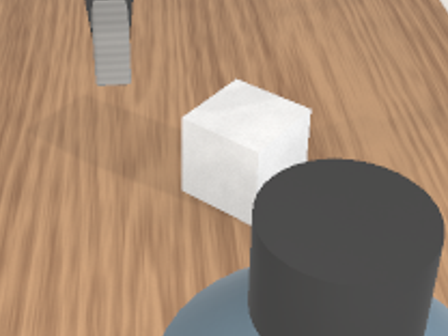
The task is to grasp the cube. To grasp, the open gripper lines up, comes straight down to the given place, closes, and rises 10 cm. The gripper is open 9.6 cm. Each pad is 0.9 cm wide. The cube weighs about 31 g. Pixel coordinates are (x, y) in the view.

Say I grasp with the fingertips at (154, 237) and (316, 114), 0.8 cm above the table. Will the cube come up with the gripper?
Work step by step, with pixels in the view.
Way in: clear.
The fingers overlap it by 2.5 cm from their tips.
Width at the pads: 3.2 cm
Once gripped, the pads press on it head-on.
Weight: about 31 g
Center of mass: (245, 150), 0.1 cm horizontally from the middle of where it's gripped
The pads can hold that.
Answer: Yes
